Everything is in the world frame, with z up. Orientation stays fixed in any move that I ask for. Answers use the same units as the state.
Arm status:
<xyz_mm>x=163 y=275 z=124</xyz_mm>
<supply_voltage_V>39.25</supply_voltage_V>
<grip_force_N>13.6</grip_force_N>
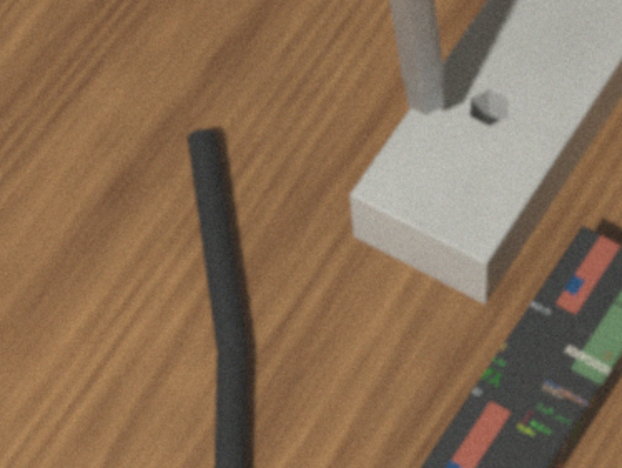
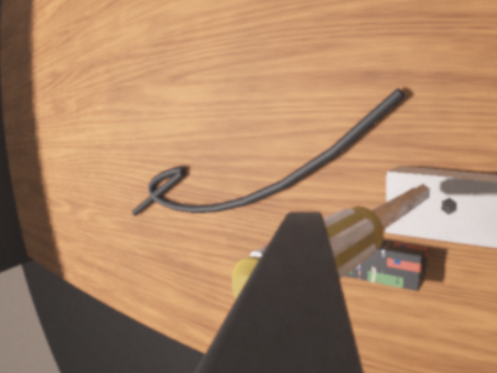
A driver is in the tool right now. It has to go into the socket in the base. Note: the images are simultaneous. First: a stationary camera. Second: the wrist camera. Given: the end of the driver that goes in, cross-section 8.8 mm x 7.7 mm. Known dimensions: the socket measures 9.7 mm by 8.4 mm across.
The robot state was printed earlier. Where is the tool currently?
x=163 y=275 z=124
